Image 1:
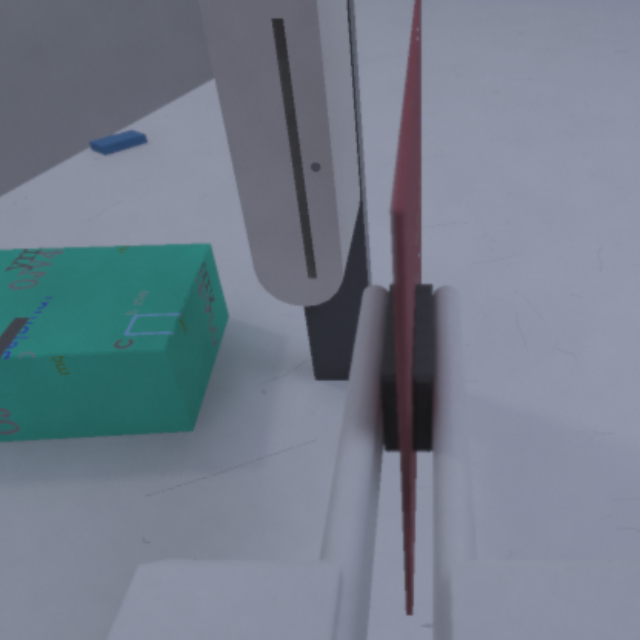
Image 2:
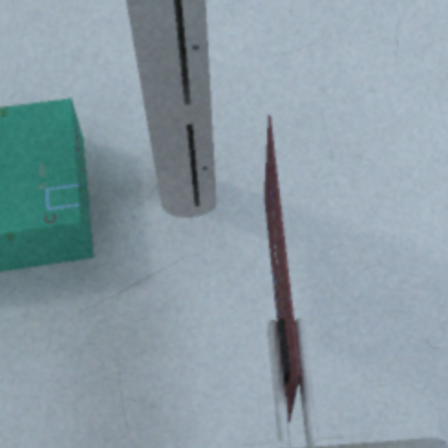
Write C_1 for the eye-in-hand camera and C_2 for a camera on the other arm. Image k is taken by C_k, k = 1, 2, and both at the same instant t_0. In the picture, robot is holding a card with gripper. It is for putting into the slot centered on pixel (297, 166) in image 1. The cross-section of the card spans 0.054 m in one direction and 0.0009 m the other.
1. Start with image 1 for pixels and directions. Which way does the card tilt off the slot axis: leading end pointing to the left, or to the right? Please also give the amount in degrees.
0°
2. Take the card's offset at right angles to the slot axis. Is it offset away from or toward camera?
Toward
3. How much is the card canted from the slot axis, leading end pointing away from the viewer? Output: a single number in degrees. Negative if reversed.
-1
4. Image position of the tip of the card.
(419, 140)
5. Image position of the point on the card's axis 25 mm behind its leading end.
(417, 194)
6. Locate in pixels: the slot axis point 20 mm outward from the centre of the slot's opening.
(278, 206)
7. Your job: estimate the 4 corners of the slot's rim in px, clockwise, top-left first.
(271, 19), (283, 19), (317, 277), (308, 277)
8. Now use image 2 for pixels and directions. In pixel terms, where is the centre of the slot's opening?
(193, 168)
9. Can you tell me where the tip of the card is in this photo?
(267, 158)
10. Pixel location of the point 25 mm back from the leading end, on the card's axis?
(273, 221)
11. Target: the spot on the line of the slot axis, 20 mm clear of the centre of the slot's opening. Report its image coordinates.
(196, 217)
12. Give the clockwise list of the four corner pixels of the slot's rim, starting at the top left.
(186, 124), (192, 124), (200, 206), (194, 206)
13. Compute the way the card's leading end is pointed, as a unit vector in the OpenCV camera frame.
[-0.08, -0.88, 0.48]
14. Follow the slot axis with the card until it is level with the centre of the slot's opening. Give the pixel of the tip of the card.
(266, 154)
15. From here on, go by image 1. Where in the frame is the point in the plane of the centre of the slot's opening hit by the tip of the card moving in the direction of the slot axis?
(419, 137)
